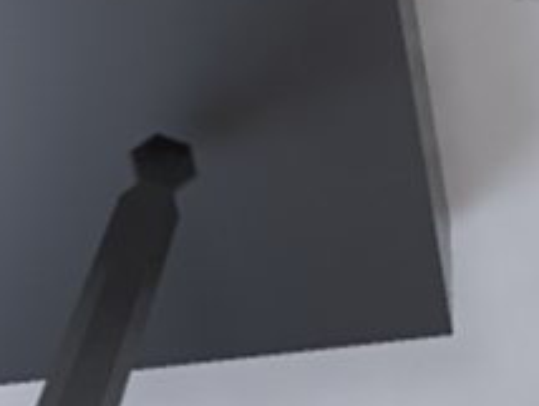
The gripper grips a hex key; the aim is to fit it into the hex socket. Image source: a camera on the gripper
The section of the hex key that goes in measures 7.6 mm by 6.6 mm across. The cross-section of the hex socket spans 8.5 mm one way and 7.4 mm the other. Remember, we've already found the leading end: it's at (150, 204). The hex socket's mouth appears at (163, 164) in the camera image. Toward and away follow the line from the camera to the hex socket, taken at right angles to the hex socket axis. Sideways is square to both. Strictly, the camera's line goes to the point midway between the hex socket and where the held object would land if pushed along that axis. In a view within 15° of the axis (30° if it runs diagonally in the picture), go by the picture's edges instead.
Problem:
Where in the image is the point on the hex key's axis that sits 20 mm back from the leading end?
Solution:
(112, 310)
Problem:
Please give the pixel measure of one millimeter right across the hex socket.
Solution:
7.9
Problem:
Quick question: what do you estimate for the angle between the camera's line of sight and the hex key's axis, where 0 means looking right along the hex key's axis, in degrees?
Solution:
34.7
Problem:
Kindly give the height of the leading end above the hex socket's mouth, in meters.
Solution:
0.009
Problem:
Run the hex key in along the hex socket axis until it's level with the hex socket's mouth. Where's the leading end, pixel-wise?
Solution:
(164, 164)
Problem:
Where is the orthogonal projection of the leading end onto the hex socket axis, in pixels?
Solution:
(149, 204)
